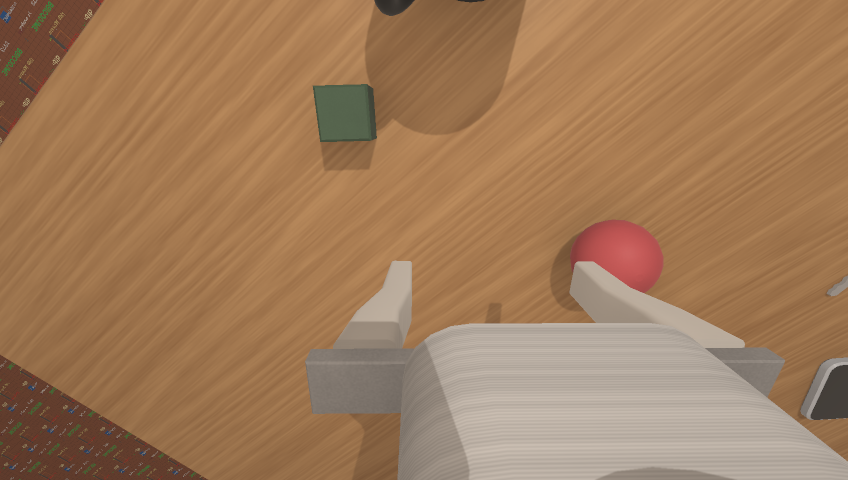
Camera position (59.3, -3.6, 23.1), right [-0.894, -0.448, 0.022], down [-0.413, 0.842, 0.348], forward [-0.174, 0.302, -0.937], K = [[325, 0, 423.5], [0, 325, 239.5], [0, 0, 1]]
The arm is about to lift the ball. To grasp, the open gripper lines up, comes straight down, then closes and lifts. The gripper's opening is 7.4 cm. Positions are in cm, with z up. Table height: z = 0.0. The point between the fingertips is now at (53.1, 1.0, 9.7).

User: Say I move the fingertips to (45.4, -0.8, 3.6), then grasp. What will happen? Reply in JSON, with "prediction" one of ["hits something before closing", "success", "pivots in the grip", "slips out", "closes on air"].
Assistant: {"prediction": "hits something before closing"}

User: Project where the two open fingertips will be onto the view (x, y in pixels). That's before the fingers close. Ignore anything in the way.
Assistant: (530, 259) and (641, 260)

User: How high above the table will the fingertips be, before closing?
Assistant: 3.6 cm
